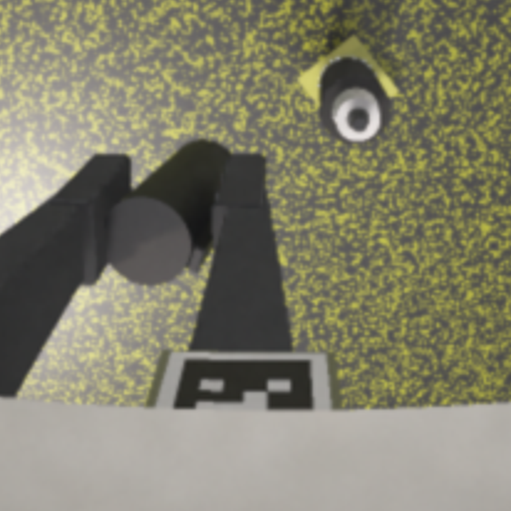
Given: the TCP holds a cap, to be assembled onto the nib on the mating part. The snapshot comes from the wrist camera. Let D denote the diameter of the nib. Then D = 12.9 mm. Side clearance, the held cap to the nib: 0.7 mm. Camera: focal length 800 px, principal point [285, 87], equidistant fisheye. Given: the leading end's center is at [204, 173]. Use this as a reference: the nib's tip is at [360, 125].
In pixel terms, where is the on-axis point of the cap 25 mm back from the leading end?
[179, 202]
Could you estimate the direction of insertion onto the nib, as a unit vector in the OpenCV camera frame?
[0.04, -0.15, 0.99]
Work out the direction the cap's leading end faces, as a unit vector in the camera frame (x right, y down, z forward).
[0.12, -0.15, 0.98]
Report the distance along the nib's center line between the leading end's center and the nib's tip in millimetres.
Unclear from nearly end-on: about 0 to 15 mm. A look from the side would settle it.
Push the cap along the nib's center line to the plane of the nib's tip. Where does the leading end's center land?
[210, 163]
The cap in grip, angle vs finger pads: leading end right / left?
Right
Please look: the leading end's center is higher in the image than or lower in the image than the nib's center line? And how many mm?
10.1 mm lower
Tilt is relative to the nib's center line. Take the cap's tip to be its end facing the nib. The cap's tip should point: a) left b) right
a
